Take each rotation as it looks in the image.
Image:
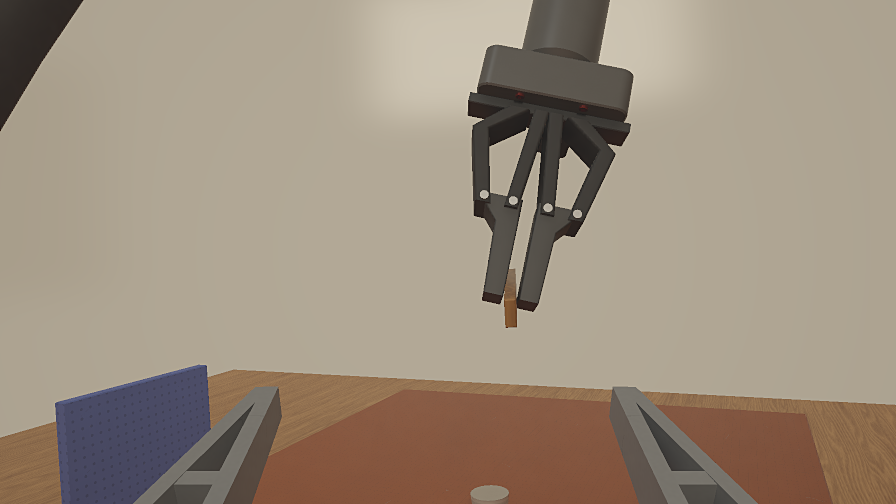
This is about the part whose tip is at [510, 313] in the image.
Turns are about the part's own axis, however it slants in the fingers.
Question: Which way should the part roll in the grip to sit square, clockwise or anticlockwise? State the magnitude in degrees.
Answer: 15° clockwise
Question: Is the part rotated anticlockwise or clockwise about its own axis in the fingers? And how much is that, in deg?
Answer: 15° anticlockwise
